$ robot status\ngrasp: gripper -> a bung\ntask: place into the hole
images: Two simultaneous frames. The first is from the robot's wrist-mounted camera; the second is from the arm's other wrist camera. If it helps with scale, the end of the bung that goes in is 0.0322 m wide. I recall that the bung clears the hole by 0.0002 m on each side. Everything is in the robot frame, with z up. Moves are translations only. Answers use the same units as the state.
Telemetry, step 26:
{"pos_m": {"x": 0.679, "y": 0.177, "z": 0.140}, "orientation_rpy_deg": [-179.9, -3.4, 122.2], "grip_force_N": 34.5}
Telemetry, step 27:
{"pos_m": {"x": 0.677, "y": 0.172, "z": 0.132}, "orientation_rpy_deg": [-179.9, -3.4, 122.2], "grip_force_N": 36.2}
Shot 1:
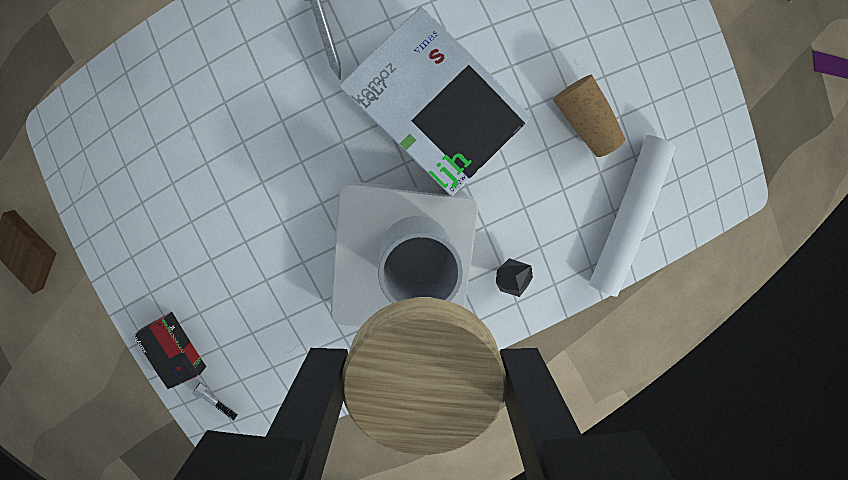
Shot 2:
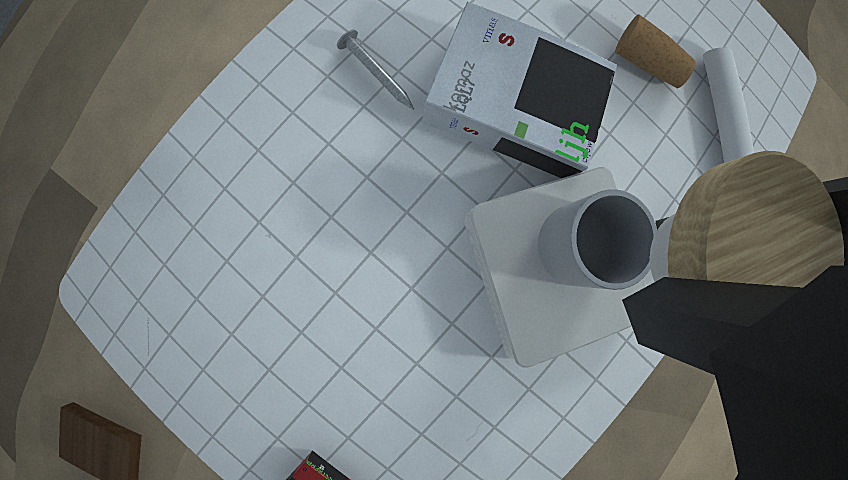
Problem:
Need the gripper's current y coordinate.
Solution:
0.172
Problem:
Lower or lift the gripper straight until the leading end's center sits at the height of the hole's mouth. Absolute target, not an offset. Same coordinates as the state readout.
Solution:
{"x": 0.677, "y": 0.172, "z": 0.088}
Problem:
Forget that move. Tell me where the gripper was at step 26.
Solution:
{"x": 0.679, "y": 0.177, "z": 0.140}
